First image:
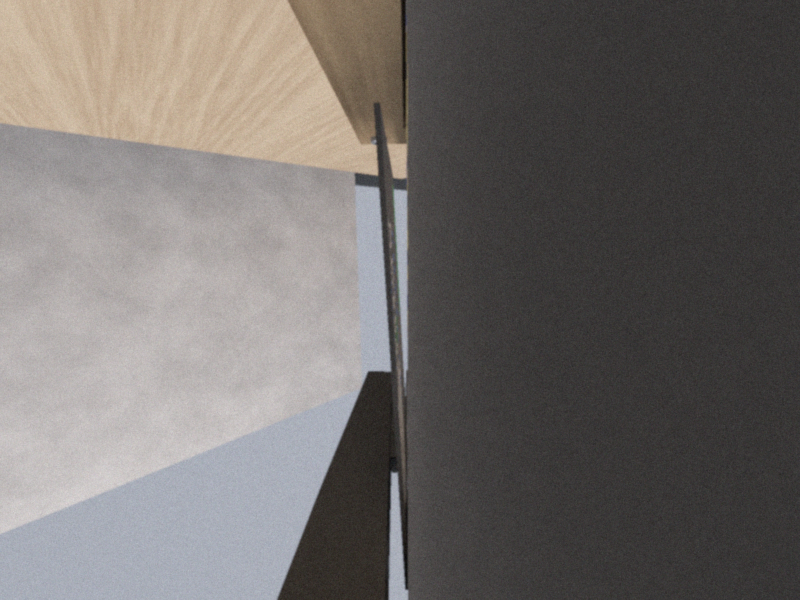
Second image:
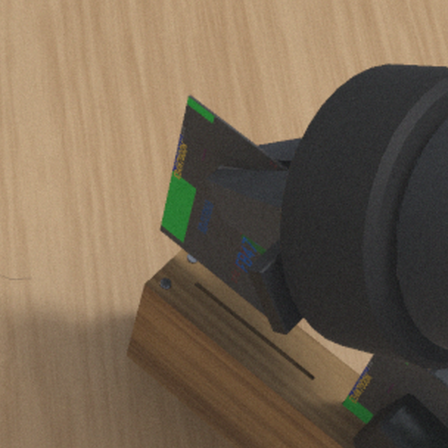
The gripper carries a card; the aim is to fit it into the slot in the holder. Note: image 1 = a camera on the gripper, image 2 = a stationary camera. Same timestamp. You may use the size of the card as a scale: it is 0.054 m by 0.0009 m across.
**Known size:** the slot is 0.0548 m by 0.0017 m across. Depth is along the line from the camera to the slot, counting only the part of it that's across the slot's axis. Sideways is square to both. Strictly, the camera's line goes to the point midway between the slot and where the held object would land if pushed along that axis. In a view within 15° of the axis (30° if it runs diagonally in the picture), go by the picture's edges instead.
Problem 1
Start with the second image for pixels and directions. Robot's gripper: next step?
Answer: Swing the card's tail end 3° away from the camera, pivoting on its tip. Shift the card 0.0194 m right and 0.0125 m towards the camera. Then push it straight in.
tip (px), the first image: (386, 151)
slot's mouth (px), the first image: (407, 67)
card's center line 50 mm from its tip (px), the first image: (399, 359)
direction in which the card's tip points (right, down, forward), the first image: [-0.05, -0.98, -0.20]
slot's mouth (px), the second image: (253, 330)
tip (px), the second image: (216, 275)
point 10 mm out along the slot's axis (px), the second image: (259, 317)
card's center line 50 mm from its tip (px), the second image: (237, 205)
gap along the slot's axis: 0.0062 m
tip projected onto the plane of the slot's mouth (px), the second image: (213, 283)
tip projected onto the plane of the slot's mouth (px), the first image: (386, 121)
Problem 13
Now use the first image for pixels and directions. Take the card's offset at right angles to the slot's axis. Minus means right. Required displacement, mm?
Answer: -3.9 mm
